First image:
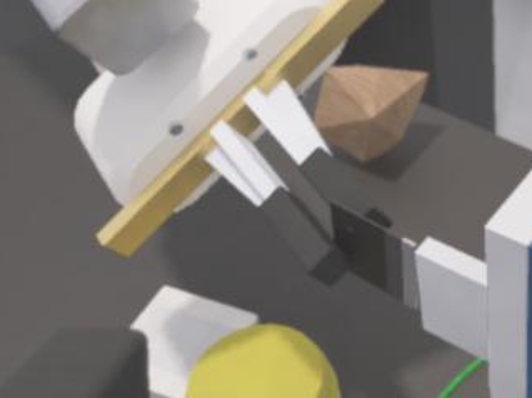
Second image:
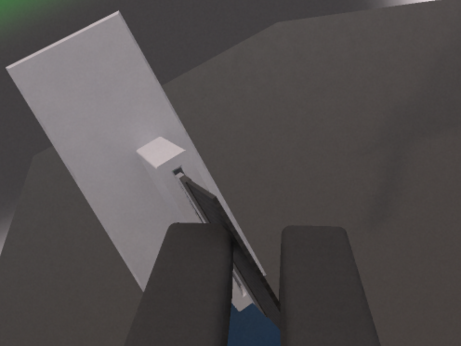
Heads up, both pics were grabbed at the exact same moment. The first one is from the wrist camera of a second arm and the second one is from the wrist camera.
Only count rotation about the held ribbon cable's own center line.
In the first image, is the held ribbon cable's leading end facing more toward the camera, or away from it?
toward

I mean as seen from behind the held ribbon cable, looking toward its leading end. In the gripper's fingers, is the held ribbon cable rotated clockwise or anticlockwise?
anticlockwise
